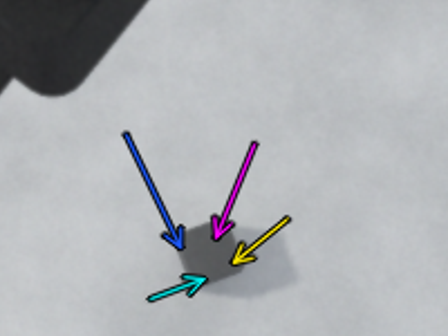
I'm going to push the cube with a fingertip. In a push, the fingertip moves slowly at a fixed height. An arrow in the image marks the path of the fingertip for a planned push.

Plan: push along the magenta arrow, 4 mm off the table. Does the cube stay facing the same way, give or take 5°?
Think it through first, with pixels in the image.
The push goes from (254, 143) to (216, 237).
In the image, it goes mostly down.
The center of mass is at (208, 253).
The push's line passes through the center of mass.
Pushing down, through the center of mass, slides it with almost no turn.
Answer: Yes
